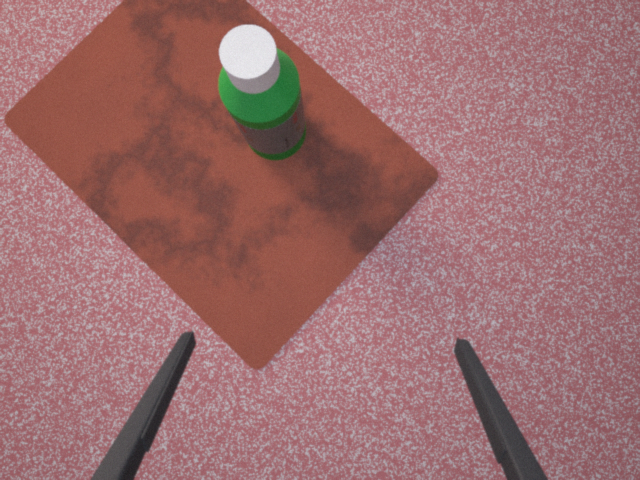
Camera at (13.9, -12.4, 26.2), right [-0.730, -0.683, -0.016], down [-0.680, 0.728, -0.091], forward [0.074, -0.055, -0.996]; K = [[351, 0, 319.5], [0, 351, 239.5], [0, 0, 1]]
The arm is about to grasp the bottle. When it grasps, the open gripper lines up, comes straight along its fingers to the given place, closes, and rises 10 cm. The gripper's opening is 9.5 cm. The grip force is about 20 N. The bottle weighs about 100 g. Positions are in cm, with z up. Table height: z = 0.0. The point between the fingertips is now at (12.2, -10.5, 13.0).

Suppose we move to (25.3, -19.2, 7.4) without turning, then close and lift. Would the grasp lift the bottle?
Yes
